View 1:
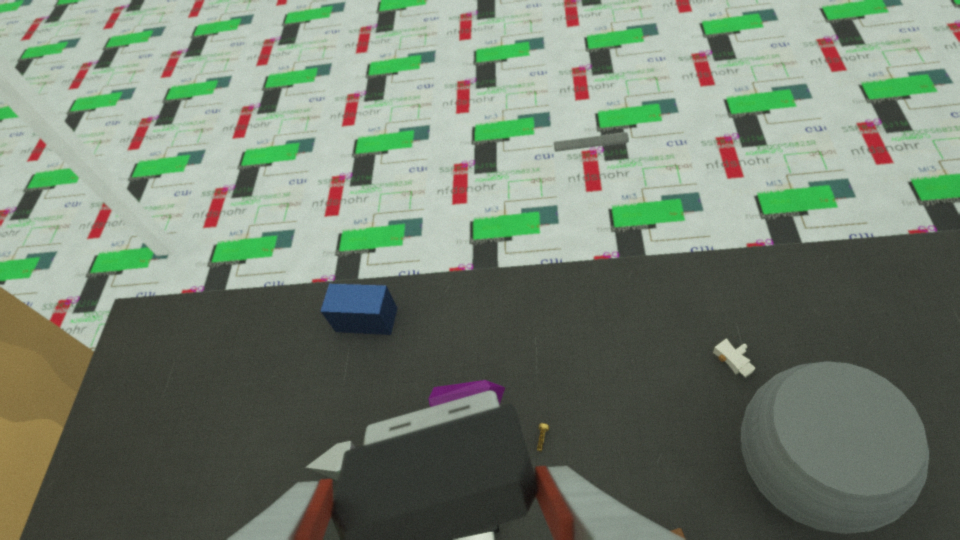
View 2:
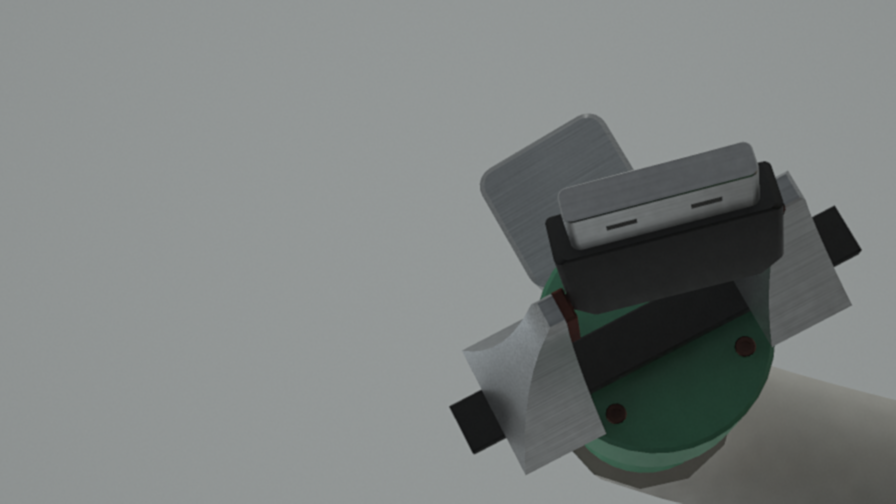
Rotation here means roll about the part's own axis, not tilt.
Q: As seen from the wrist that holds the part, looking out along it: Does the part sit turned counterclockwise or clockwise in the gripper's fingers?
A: counterclockwise

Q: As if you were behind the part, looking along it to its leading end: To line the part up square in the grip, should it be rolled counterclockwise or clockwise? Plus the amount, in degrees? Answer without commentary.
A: 15° clockwise

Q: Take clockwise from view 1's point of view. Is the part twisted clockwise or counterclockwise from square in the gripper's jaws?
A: counterclockwise
